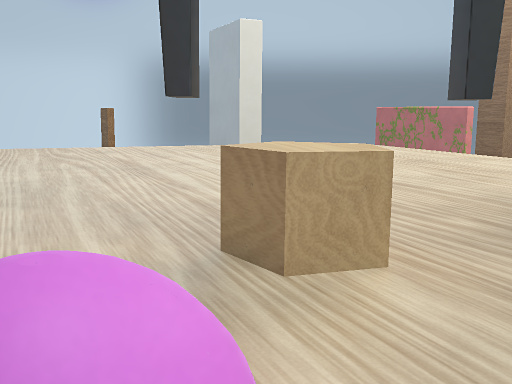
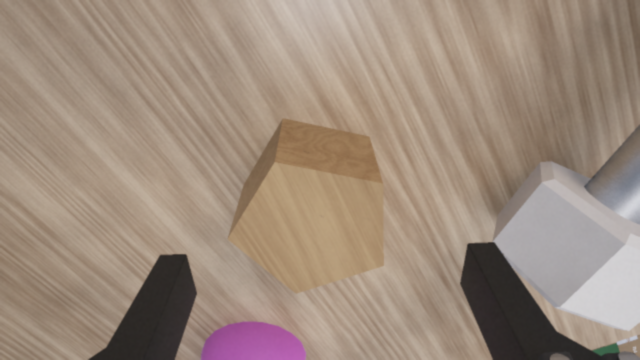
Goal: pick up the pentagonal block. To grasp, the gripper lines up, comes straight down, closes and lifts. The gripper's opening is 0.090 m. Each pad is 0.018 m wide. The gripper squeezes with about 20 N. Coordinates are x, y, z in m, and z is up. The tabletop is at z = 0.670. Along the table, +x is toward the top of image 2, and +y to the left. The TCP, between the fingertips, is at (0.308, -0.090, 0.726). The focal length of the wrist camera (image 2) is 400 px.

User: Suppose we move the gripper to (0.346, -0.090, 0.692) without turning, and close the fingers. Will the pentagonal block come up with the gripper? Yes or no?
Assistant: No

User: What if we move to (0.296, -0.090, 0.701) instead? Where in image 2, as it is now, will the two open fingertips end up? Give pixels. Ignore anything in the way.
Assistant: (213, 252) and (437, 244)

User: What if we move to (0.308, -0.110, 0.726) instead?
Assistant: (251, 274) and (522, 264)

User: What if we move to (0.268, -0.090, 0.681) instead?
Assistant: (230, 271) and (418, 264)

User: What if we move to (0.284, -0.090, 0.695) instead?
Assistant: (220, 265) and (430, 257)

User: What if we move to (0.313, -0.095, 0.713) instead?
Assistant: (214, 239) and (468, 230)

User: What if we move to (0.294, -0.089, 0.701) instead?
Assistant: (211, 258) and (435, 250)

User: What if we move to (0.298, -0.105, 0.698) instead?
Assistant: (252, 244) and (475, 236)

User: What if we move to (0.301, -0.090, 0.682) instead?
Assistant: (221, 217) and (427, 209)
